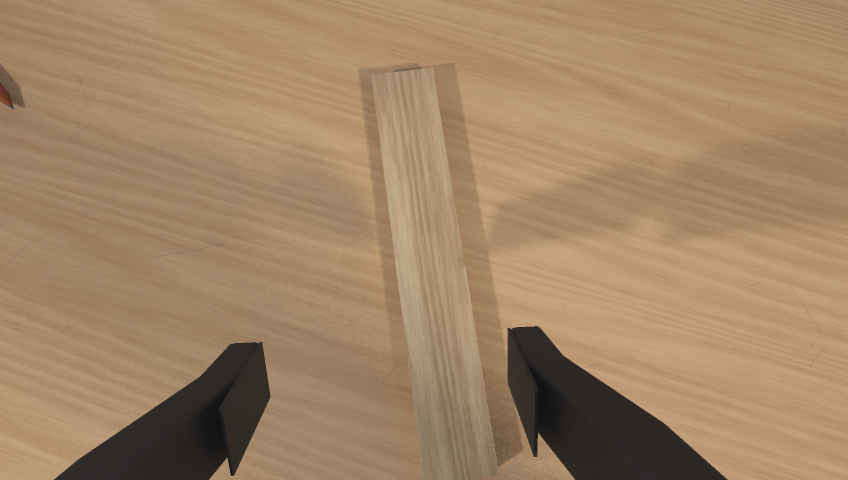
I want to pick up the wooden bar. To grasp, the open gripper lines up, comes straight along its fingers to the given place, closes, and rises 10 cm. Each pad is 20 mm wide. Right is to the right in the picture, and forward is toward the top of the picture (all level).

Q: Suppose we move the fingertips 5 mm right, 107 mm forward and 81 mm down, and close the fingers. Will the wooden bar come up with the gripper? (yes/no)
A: yes

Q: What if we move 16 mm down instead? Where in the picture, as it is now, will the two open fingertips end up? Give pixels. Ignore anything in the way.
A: (281, 368) and (499, 356)

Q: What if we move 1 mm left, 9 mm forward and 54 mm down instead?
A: (305, 345) and (482, 335)

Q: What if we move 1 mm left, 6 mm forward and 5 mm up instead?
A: (259, 351) and (506, 337)

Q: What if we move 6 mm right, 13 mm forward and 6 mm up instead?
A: (285, 326) and (529, 312)

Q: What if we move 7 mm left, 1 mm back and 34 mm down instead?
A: (276, 369) and (475, 358)

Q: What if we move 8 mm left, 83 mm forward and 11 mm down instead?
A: (271, 144) and (472, 134)

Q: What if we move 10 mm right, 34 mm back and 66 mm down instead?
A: (331, 448) and (507, 437)
